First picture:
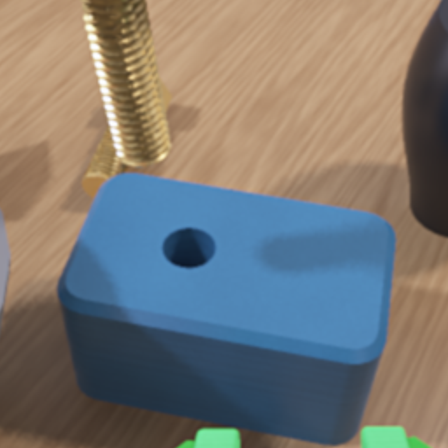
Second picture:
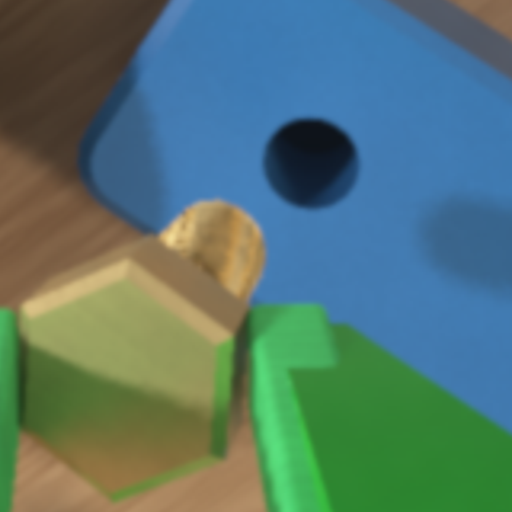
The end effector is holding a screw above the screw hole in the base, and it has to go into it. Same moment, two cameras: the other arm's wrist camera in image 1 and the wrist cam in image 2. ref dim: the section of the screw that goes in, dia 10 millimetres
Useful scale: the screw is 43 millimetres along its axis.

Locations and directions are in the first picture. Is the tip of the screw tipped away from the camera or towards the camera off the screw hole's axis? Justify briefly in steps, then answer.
If it were straight, the screw would be seen about 48° from end-on
It's seen about 53° from end-on
Its rear end leans 53 - 48 = 5° away from the camera, so its tip points towards the camera
=> Towards
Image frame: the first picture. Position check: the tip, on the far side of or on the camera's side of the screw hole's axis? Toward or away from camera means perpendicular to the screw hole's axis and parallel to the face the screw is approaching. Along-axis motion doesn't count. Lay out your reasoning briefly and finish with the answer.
The first picture: tip at [143, 150], screw hole at [189, 247]
The second picture: tip at [216, 249], screw hole at [310, 163]
Let g be the gap along the axis, d the offset away from the first picture's camera, and s the offset to the right in the first picture
s ≈ -7.8 mm
In the first picture it looks 17.1 mm out along the axis: 0.65 g + 0.76 d + 0.03 s = 17.1
In the second picture it looks 9.4 mm out along the axis: 0.28 g - 0.94 d + 0.2 s = 9.4
Solving: g = 29.9 mm, d = -2.8 mm
=> Camera's side
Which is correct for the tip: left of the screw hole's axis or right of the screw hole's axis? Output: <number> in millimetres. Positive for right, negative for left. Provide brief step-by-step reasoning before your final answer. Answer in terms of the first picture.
Tip at [143, 150], screw hole at [189, 247]
Gap along the axis ≈ 29.7 mm
Pushed straight in, it lands at [151, 259]
Its miss has a component of 38.5 px left
Scale that way ≈ 4.91 px/mm
Offset = 38.5 / 4.91 = 7.8 mm
=> -7.8
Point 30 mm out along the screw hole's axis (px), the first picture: [187, 137]
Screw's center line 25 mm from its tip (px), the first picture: [117, 21]
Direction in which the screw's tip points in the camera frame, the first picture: [0.08, 0.71, 0.70]
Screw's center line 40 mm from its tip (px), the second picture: [128, 372]
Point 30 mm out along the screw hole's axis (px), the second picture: [302, 251]
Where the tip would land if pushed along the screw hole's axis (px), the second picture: [238, 163]
